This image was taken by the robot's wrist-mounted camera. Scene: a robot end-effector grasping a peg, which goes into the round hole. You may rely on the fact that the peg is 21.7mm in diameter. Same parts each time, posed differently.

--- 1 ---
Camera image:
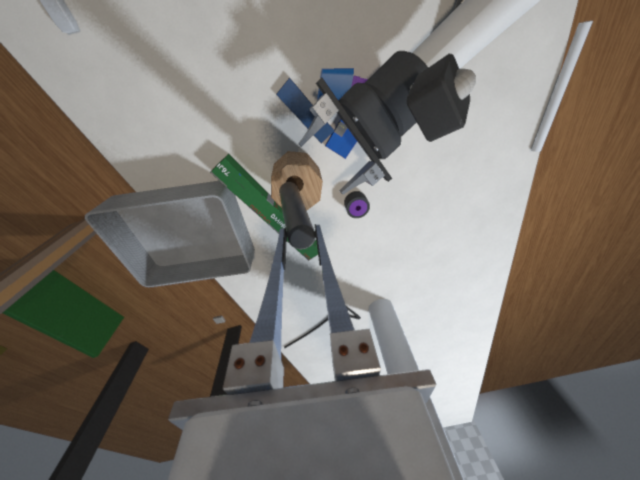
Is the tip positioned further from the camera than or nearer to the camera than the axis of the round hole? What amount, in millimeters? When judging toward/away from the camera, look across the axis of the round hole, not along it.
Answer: 1.0 mm further
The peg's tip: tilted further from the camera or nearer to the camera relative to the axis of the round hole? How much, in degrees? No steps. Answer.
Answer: 5 degrees further
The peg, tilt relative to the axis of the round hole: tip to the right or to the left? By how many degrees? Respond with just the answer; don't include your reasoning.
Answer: 7 degrees left
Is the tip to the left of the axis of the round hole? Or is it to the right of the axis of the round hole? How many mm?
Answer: 6.6 mm left
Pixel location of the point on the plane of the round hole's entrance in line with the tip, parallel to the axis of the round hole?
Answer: [288, 184]
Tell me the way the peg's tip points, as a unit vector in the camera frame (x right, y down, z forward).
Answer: [-0.21, -0.52, 0.83]
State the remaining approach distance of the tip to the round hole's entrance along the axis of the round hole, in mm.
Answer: Hard to tell at this size: roughly 10 to 40 mm. A closer look would settle it.

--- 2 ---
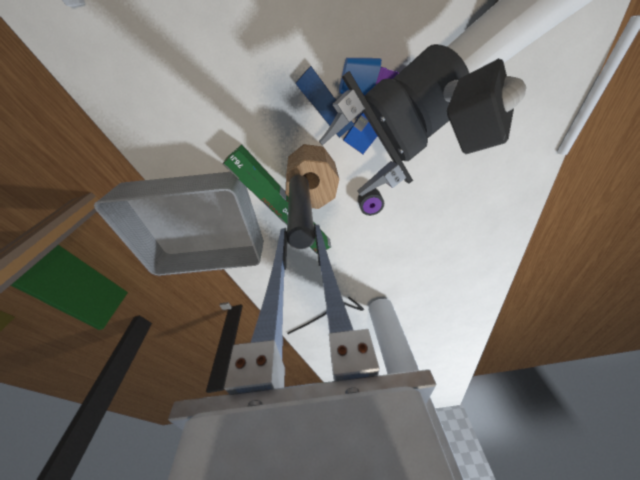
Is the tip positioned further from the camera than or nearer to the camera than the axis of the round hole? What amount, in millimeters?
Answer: 0.7 mm nearer
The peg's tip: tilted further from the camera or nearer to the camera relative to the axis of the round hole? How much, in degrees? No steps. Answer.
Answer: 5 degrees further
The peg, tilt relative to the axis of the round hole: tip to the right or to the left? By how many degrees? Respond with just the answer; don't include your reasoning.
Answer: 2 degrees left
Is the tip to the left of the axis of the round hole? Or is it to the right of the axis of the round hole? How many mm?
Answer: 12.9 mm left
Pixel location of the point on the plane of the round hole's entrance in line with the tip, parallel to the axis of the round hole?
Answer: [299, 180]
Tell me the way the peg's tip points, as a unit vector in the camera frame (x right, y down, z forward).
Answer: [-0.09, -0.60, 0.80]
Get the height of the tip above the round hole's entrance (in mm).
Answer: 7.6

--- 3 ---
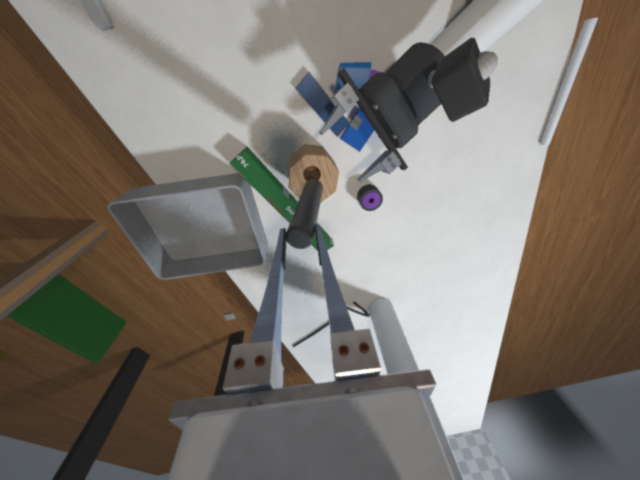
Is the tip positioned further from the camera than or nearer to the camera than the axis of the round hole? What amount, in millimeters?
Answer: 4.6 mm further
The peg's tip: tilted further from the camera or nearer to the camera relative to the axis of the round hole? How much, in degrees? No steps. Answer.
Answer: 2 degrees further
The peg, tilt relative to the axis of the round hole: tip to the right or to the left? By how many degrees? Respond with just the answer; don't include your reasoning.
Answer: 9 degrees right
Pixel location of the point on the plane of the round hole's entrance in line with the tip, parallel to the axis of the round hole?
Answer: [312, 178]
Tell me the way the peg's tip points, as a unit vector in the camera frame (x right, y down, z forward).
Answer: [0.08, -0.56, 0.83]
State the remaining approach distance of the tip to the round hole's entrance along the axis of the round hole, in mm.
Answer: Hard to tell at this size: roughly 23 to 54 mm. A closer look would settle it.

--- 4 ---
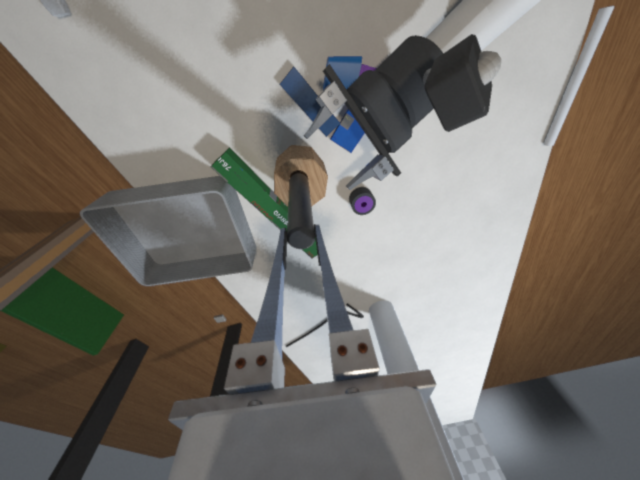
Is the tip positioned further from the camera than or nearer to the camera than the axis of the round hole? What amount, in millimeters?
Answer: 0.0 mm
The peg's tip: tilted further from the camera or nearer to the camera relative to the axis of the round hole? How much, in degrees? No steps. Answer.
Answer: 0 degrees
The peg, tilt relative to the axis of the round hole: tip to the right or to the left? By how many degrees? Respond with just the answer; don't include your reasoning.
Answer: 0 degrees
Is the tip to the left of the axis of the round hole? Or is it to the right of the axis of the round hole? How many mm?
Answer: 0.1 mm right
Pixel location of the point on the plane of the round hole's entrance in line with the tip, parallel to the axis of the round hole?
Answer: [298, 179]
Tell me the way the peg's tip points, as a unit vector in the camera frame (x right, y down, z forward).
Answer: [-0.09, -0.61, 0.79]
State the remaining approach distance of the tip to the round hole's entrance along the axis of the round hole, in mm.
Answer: Hard to tell at this size: roughly 2 to 30 mm. A closer look would settle it.

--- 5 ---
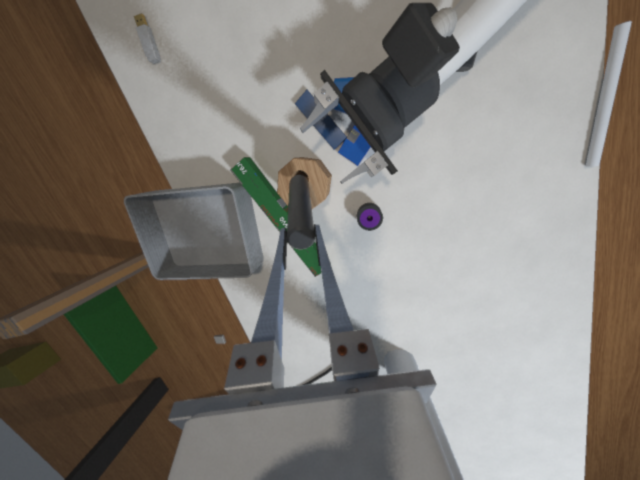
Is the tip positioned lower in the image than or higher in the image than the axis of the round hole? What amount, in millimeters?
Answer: 2.2 mm lower
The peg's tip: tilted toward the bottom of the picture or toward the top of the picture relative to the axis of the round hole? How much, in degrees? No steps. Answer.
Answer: 16 degrees up
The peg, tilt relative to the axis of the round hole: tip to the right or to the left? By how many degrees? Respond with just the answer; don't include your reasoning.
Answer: 13 degrees left
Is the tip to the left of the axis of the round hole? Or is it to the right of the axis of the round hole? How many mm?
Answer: 3.6 mm right
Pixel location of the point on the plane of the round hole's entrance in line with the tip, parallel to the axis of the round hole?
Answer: [302, 181]
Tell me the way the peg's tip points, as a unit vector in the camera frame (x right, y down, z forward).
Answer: [-0.09, -0.60, 0.80]
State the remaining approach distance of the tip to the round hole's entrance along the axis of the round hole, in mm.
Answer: Hard to tell from nearly end-on: roughly 15 to 44 mm. A look from the side would help.

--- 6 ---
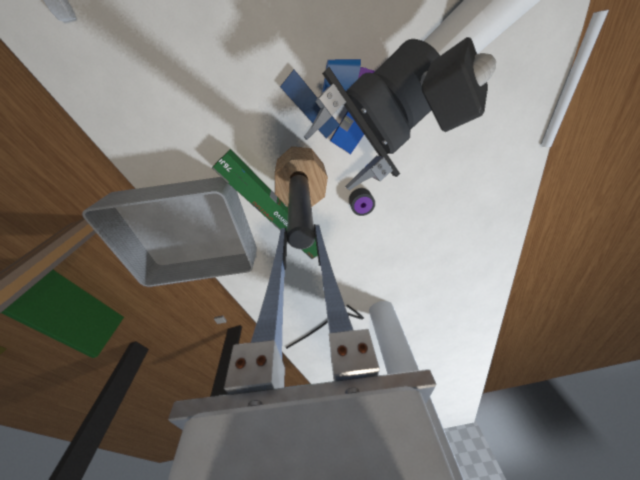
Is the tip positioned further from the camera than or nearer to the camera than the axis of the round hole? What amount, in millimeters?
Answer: 0.0 mm
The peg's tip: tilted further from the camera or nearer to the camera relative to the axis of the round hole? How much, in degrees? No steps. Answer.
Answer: 0 degrees
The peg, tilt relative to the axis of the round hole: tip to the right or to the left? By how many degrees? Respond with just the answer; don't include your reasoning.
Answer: 0 degrees
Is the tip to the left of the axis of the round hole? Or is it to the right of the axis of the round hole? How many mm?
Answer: 0.0 mm
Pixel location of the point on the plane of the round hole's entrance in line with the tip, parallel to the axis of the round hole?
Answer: [298, 180]
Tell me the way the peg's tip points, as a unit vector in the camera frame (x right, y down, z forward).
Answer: [-0.09, -0.60, 0.80]
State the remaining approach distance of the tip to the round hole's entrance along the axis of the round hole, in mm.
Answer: Hard to tell at this size: roughly 4 to 32 mm. A closer look would settle it.

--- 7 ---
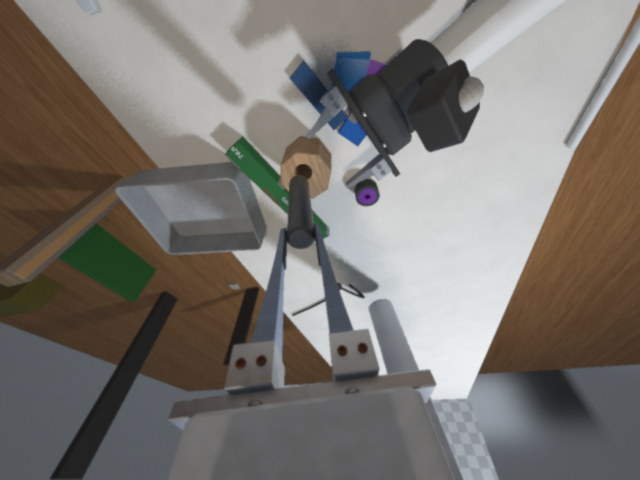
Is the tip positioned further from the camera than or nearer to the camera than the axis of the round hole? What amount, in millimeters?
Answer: 1.1 mm nearer
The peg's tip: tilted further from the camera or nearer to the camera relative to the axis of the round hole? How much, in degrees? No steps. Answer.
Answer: 9 degrees further
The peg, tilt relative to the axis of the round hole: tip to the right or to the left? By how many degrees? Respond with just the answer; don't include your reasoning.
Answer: 5 degrees left
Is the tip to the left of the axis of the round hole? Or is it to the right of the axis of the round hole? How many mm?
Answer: 2.9 mm left
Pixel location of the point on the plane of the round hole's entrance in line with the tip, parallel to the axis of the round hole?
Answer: [301, 170]
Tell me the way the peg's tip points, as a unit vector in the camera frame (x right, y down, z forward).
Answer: [-0.09, -0.60, 0.80]
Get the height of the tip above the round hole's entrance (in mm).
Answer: 29.3
